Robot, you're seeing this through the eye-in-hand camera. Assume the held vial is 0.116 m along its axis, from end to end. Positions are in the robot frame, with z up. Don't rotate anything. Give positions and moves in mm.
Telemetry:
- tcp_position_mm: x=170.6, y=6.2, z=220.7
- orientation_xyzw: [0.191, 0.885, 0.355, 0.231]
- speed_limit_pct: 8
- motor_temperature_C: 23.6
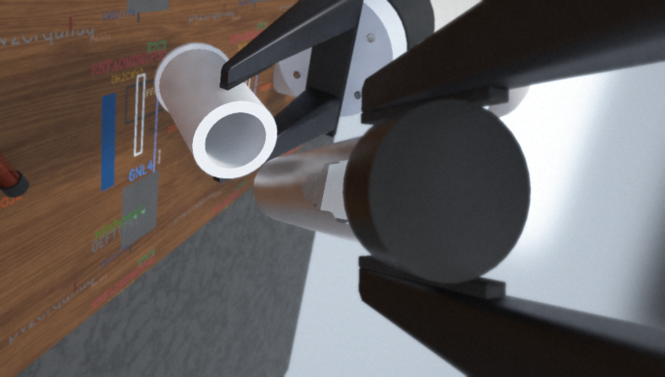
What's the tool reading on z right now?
220.7 mm
